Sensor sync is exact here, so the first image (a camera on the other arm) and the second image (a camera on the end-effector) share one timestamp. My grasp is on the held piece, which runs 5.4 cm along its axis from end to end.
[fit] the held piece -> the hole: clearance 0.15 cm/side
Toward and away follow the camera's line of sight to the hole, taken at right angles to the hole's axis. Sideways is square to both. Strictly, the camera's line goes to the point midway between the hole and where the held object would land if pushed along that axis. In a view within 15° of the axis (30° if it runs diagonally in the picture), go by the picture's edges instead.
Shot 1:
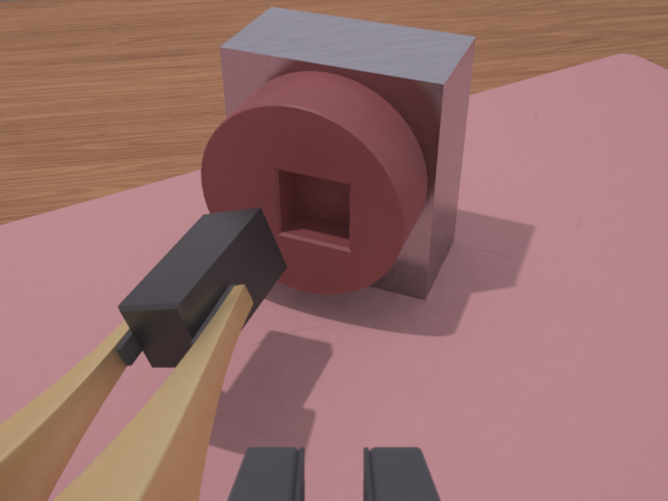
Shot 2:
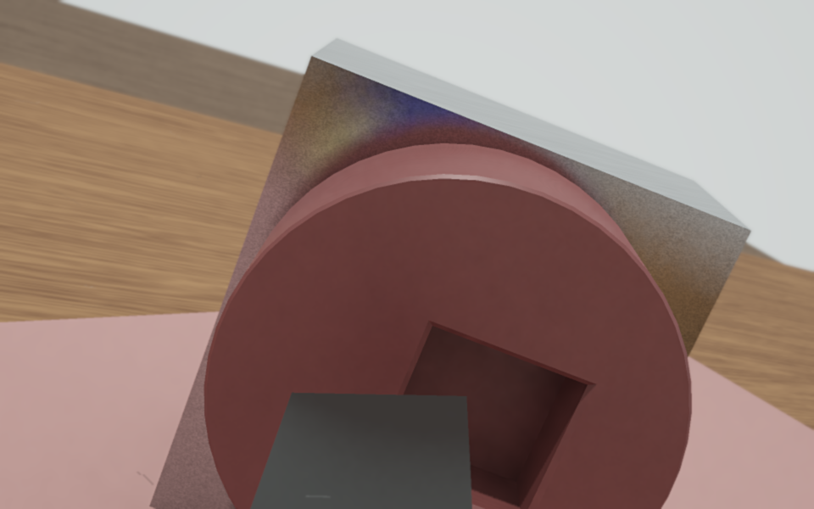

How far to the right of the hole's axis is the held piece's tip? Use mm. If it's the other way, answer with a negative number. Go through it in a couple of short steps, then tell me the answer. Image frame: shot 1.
Leading end at [246, 238], hole at [313, 210]
Gap along the axis ≈ 22.3 mm
Pushed straight in, it lands at [274, 205]
Its miss has a component of 33.8 px to the left
Scale that way ≈ 2.76 px/mm
Offset = 33.8 / 2.76 = 12.2 mm
So: -12.2
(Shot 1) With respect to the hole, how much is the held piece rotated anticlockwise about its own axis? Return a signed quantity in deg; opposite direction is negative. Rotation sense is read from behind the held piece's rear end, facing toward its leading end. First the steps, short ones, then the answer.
Across its leading end, its midline runs from [234, 212] to [258, 264]
Matched to the hole, that would run from [244, 212] to [249, 263]
So it's rolled about 21° anticlockwise
So: 21
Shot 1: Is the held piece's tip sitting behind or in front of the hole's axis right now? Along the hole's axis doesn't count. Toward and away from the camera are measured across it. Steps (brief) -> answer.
Shot 1: leading end at [246, 238], hole at [313, 210]
Shot 2: leading end at [379, 469], hole at [478, 429]
Let g be the gap along the axis, d the offset away from shot 1's camera, and s the offset to the right in shot 1
s ≈ -12.3 mm
In shot 1 it looks 21.5 mm out along the axis: 0.65 g + 0.76 d + 0.02 s = 21.5
In shot 2 it looks -14.6 mm across the axis (right is positive): -0.86 d + 0.52 s = -14.6
Solving: g = 22.3 mm, d = 9.5 mm
So: Behind
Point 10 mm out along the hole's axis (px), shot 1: [301, 225]
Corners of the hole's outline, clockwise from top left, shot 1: [277, 171], [348, 186], [348, 249], [280, 233]
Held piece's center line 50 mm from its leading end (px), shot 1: [171, 330]
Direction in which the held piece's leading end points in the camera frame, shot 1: [0.37, -0.56, 0.74]
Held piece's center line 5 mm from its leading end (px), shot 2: [377, 486]
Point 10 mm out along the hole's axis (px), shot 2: [480, 457]
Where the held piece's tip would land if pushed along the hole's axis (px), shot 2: [387, 404]
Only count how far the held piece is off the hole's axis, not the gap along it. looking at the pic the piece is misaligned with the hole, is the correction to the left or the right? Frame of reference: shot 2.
to the right
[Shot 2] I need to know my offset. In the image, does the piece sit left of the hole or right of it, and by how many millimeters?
Left of it, 15.0 mm
